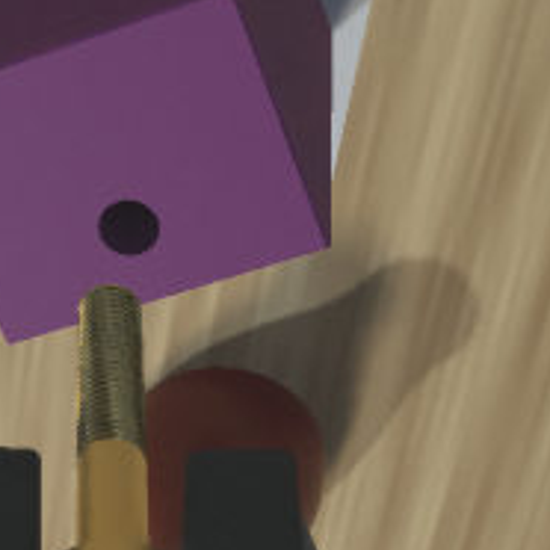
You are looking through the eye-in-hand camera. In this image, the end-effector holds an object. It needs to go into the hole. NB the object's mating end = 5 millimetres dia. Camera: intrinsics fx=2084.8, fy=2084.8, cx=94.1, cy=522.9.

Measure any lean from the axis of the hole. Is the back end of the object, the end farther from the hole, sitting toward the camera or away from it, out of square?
Away from it

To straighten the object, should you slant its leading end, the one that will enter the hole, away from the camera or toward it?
away

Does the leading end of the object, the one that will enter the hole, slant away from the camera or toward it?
toward

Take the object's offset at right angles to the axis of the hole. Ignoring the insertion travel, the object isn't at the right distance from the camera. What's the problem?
It's too close to the camera.

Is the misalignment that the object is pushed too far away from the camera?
No

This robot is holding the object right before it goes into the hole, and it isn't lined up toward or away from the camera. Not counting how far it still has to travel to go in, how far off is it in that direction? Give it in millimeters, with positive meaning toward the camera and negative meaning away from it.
+7.4 mm

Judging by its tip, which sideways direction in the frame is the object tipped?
Left

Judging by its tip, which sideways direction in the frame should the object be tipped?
Right

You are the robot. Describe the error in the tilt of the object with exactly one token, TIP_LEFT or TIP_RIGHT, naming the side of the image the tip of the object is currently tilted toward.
TIP_LEFT
